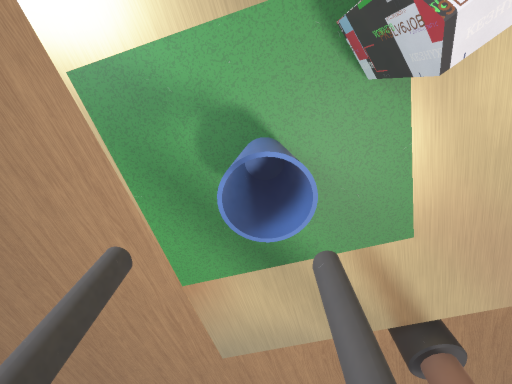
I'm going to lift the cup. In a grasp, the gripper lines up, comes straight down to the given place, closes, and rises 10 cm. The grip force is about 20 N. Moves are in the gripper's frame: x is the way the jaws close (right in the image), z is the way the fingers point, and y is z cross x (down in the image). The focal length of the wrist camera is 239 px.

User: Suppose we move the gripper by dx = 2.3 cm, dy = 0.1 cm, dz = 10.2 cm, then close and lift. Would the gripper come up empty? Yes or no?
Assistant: No

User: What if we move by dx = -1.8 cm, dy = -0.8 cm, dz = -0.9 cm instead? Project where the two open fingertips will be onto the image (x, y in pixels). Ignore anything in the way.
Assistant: [75, 256] and [274, 259]

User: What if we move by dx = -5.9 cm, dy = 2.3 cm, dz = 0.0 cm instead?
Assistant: [26, 292] and [189, 295]

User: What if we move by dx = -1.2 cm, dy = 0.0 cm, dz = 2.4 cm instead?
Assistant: [132, 228] and [281, 231]
